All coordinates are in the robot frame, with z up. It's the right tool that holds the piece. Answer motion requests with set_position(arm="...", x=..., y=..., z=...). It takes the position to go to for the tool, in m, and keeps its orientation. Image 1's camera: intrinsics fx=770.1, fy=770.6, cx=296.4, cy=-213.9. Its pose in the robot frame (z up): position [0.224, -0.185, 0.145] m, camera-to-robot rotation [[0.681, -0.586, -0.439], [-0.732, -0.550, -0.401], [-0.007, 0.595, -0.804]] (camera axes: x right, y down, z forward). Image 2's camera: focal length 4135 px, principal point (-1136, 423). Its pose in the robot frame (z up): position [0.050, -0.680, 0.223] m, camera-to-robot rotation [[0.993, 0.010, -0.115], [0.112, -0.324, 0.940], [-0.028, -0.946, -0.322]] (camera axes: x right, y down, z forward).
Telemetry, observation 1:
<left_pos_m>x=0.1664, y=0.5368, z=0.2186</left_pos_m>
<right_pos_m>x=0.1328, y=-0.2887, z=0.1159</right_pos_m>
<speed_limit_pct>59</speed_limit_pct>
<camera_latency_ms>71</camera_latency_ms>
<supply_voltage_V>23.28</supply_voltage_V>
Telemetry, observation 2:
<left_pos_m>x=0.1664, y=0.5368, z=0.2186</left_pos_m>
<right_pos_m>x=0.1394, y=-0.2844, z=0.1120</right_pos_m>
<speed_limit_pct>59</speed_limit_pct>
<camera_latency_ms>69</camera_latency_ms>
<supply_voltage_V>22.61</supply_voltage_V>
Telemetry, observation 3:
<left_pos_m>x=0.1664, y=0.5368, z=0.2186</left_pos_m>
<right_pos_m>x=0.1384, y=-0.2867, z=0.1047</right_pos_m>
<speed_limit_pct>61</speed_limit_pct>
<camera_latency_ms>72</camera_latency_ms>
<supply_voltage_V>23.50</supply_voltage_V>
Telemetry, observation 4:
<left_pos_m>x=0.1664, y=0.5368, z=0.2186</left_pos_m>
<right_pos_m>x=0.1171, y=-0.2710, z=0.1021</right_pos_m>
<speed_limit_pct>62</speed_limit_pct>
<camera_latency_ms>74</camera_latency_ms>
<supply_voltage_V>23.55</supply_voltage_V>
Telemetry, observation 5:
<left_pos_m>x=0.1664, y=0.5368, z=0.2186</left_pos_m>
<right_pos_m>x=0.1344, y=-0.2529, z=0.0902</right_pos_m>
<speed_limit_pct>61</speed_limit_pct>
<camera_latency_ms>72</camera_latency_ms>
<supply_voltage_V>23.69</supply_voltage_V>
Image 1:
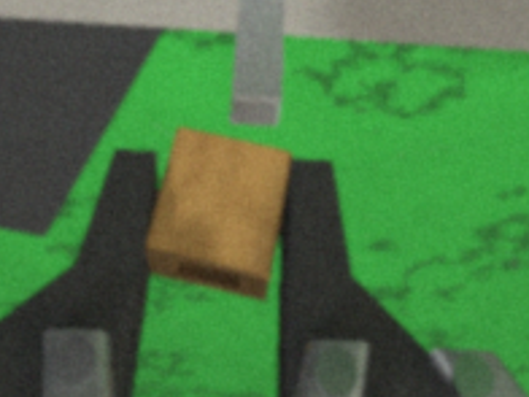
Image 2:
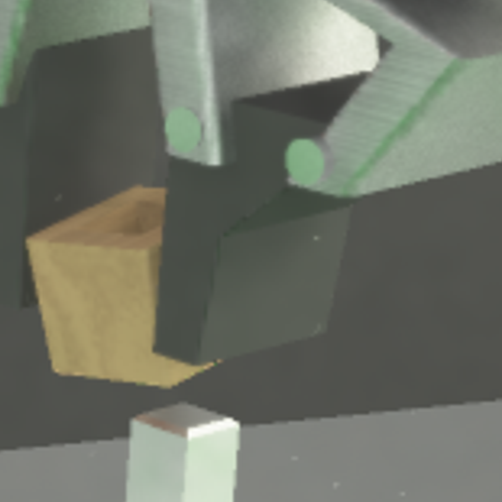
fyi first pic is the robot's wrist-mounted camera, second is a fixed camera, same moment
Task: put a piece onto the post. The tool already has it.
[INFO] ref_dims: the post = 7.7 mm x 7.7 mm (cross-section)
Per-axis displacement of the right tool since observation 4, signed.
x=0.0173, y=0.0181, z=-0.0119
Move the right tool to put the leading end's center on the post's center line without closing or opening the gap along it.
set_position(arm="right", x=0.1368, y=-0.2544, z=0.0902)
